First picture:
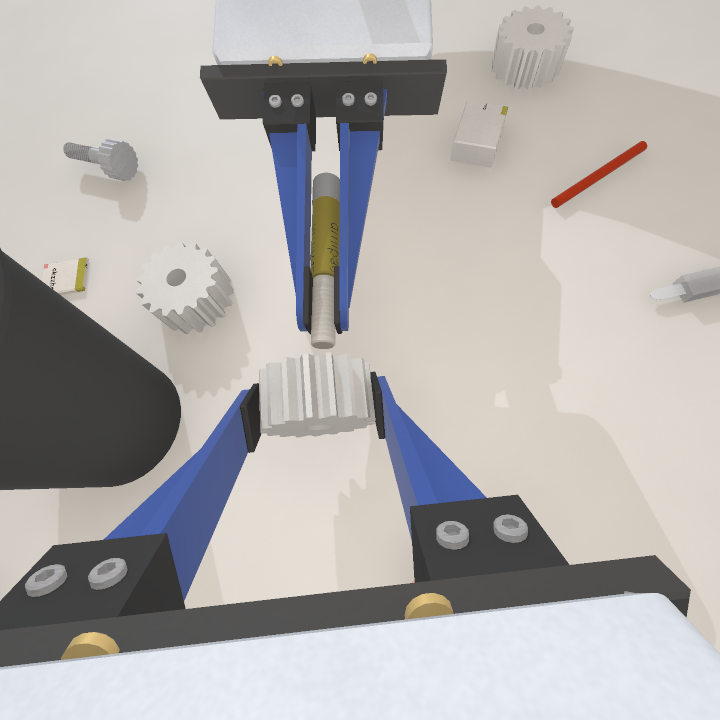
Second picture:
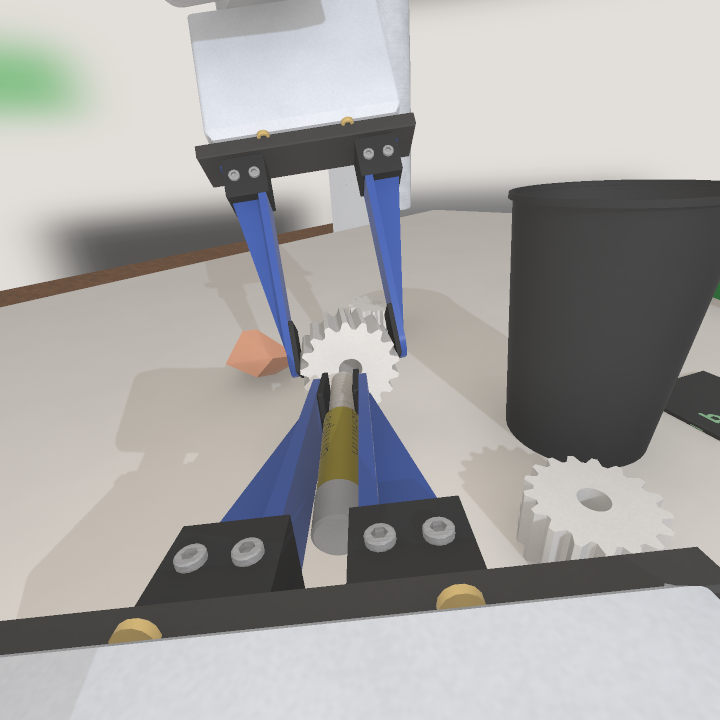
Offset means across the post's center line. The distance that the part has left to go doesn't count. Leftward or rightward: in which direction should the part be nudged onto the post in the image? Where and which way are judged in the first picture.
Rightward
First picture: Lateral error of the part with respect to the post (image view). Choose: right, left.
Left
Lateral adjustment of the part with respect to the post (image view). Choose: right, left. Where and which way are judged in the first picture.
Right
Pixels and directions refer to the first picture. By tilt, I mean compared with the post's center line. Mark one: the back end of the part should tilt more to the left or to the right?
left
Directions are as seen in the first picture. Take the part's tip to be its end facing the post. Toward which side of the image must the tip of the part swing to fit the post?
Right
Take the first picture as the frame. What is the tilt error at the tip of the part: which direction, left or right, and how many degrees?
Left, 6°
